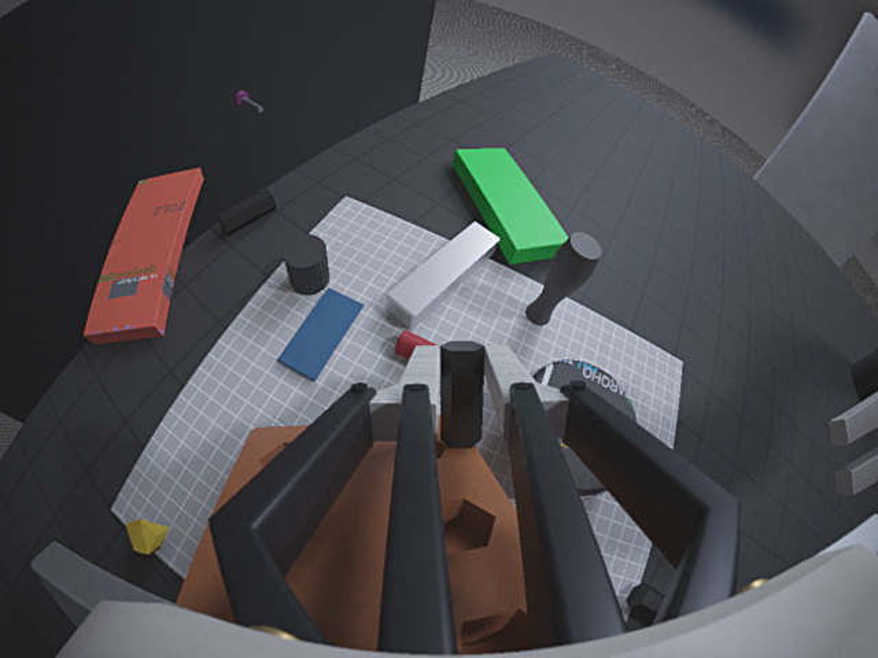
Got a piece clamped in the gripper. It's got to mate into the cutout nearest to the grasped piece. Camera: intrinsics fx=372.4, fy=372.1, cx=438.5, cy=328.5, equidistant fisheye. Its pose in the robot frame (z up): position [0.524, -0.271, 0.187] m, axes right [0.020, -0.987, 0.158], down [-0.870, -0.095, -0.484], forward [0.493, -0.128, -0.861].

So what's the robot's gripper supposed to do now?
Roll the piece 13.8° anticlockwise, as seen from its rear end. Shift the piece 16 mm to the left and 4 mm toward the viewer. Then slide it straight in.

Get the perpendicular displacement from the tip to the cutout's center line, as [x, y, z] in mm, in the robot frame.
[-3.2, 15.8, 0.5]

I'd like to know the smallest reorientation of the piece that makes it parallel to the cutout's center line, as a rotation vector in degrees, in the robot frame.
[0, 0, 0]

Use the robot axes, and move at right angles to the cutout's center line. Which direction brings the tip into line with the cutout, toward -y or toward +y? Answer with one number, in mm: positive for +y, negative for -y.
16

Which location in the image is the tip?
(461, 439)

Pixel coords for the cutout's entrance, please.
(423, 449)

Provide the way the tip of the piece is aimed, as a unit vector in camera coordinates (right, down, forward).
[0.01, 0.98, 0.22]

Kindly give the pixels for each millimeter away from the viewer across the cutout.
1.2

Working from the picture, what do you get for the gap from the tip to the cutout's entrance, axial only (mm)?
2 mm

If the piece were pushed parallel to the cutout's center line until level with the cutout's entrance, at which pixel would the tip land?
(461, 443)

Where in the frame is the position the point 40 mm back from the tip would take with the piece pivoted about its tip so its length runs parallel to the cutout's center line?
(462, 347)

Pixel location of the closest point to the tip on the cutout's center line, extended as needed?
(423, 444)
